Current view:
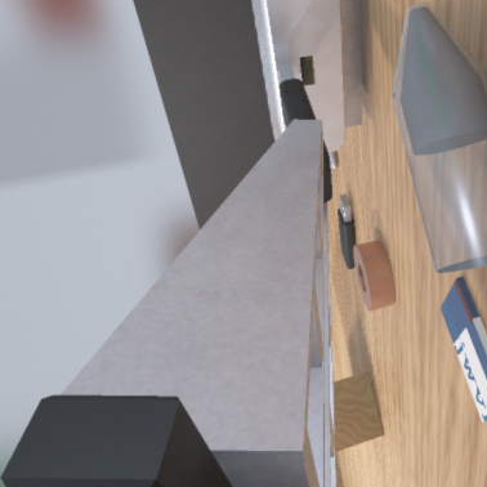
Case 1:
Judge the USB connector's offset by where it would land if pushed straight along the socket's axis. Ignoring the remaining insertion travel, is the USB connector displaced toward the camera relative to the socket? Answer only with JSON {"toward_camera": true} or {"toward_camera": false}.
{"toward_camera": true}
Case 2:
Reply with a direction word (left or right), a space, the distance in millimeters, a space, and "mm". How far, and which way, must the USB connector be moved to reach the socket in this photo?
right 8 mm
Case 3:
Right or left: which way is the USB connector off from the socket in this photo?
It's off to the left.
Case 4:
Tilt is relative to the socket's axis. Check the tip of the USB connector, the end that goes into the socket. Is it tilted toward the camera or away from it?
Toward the camera
